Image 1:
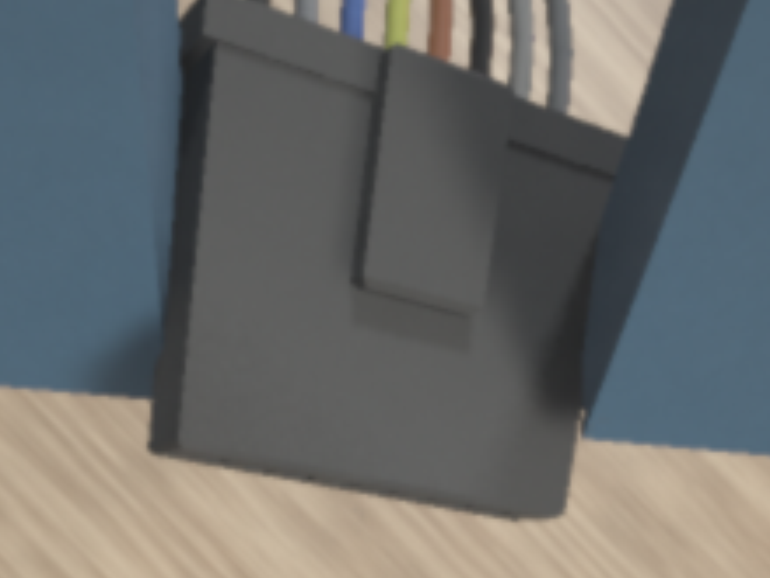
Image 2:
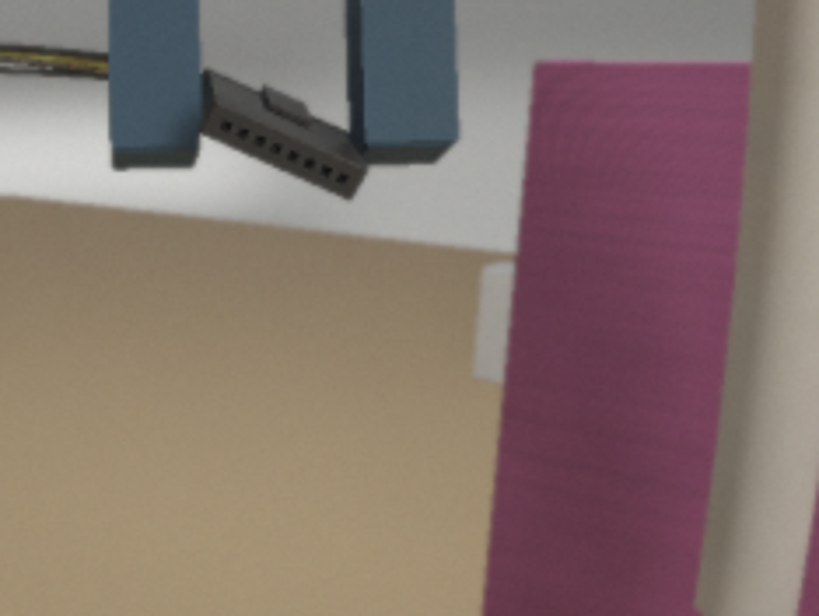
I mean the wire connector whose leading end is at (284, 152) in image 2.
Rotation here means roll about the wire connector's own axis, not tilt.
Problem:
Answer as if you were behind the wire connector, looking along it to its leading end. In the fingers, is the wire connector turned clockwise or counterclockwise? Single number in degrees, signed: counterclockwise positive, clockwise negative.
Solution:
25

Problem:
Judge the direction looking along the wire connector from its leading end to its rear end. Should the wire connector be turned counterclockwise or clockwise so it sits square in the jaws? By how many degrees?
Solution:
counterclockwise, 25°

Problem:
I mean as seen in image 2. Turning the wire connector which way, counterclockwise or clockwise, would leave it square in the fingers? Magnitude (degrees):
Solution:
counterclockwise, 25°
